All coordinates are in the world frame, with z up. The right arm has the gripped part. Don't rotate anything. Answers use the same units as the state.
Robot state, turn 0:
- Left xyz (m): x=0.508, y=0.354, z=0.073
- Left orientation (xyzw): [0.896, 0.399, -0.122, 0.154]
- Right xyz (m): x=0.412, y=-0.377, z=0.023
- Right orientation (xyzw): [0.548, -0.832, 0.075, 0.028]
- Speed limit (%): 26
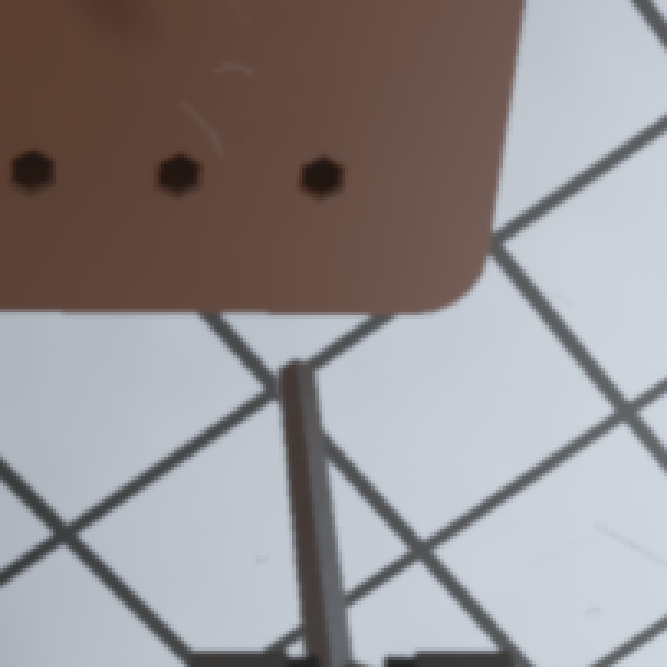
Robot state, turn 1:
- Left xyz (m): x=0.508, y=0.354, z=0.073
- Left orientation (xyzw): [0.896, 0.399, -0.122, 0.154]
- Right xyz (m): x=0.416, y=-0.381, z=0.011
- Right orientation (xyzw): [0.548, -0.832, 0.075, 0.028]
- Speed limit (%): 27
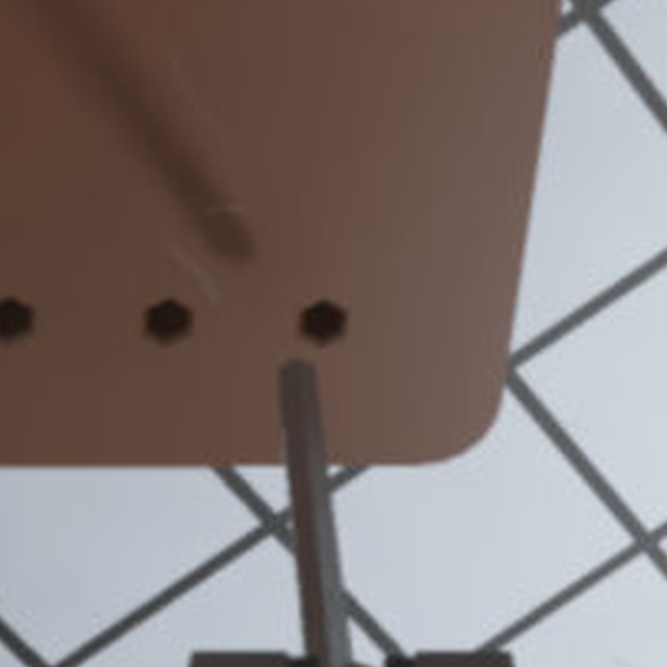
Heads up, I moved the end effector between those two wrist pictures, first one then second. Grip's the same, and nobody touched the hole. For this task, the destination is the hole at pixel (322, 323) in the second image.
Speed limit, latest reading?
27%
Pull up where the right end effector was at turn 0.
x=0.412, y=-0.377, z=0.023
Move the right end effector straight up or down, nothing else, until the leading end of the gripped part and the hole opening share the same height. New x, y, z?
x=0.416, y=-0.381, z=0.005
